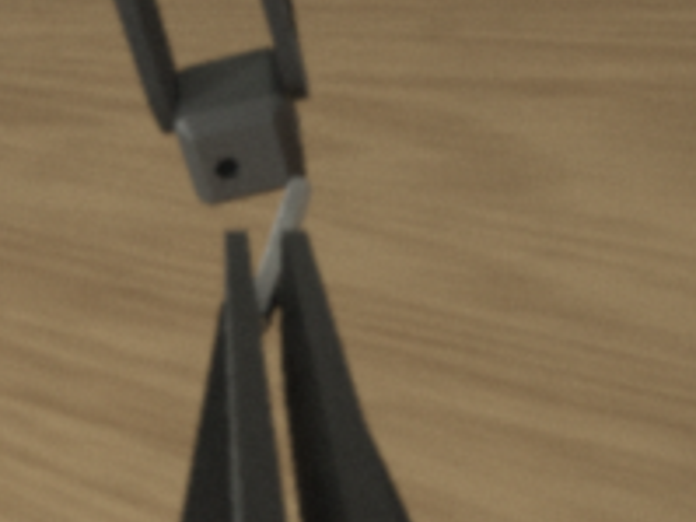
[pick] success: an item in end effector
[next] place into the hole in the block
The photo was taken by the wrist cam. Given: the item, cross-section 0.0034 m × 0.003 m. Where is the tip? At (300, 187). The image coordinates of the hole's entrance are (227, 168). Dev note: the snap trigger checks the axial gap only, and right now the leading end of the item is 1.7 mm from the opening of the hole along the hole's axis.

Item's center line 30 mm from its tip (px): (262, 305)
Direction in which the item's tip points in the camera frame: [0.22, -0.43, 0.87]
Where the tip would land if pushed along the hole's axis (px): (299, 180)
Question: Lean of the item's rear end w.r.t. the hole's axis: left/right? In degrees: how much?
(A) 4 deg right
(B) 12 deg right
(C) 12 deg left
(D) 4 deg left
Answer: C
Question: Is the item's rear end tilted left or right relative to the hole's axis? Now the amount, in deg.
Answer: Left, 12 deg
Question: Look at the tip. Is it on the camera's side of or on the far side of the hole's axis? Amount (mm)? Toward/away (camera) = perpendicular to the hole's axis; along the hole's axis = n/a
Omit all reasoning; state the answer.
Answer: Far side, 2.7 mm
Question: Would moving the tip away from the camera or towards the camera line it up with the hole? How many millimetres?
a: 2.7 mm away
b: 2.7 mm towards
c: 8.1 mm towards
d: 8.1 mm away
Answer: b
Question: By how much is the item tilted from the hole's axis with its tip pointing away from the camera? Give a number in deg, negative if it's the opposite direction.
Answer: +8
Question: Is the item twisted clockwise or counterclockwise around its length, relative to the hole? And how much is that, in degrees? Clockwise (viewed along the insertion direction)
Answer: Unclear from this view: somewhere between 24 deg clockwise and 13 deg counterclockwise. A closer look or another angle would help.
